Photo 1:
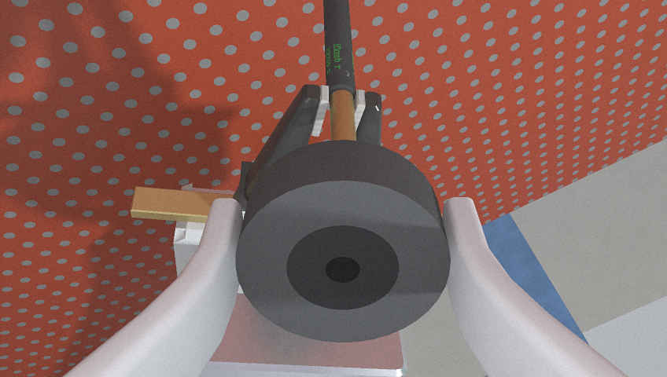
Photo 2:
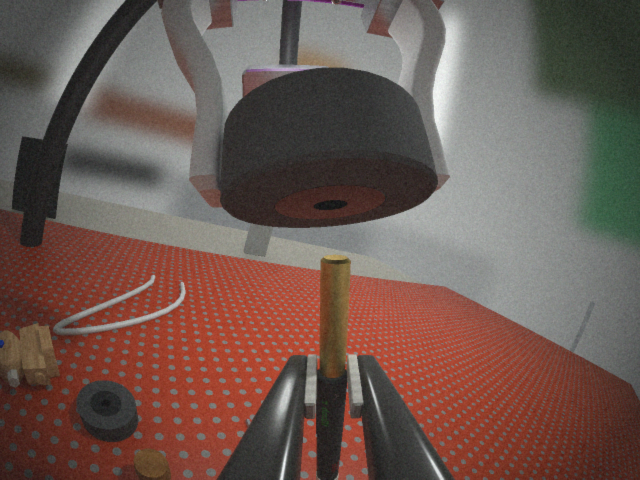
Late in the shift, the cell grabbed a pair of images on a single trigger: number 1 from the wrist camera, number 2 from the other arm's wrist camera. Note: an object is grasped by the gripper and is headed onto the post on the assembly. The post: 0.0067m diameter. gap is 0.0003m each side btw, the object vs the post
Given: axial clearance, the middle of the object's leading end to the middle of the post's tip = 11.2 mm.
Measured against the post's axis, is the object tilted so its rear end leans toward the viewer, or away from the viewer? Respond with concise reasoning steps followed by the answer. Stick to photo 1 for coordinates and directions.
If it were straight, the object would be seen about 56° from end-on
It's seen about 37° from end-on
Its rear end leans 56 - 37 = 19° toward the viewer, so its leading end points away from the viewer
Answer: toward

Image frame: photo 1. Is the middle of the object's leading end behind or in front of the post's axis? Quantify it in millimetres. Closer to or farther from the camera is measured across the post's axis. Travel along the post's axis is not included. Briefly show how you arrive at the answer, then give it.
Photo 1: leading end at x=342, y=222, post at x=346, y=184
Photo 2: leading end at x=330, y=205, post at x=335, y=257
Let g be the gap along the axis, d the offset away from photo 1's camera, and s the offset to the right in photo 1
s ≈ -1.3 mm
In photo 1 it looks 8.8 mm out along the axis: 0.79 g + 0.61 d = 8.8
In photo 2 it looks 10.9 mm out along the axis: 0.97 g - 0.21 d + 0.06 s = 10.9
Solving: g = 11.3 mm, d = -0.2 mm
Answer: 0.2 mm in front

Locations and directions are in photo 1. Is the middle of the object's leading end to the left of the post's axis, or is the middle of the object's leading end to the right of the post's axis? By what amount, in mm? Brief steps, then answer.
Leading end at x=342, y=222, post at x=346, y=184
Gap along the axis ≈ 11.2 mm
Pushed straight on, it lands at x=340, y=184
Its miss has a component of 5.3 px to the left
Scale that way ≈ 4.05 px/mm
Offset = 5.3 / 4.05 = 1.3 mm
Answer: 1.3 mm left
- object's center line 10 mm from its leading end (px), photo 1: x=342, y=249
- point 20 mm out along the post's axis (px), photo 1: x=349, y=254
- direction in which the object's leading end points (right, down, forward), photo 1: [0.01, -0.56, 0.83]
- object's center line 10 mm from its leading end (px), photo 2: x=326, y=162
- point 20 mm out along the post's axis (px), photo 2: x=337, y=164
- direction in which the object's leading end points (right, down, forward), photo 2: [0.08, 0.99, -0.14]
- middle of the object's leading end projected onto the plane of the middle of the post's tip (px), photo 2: x=329, y=257

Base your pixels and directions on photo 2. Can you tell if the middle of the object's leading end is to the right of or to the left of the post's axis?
left
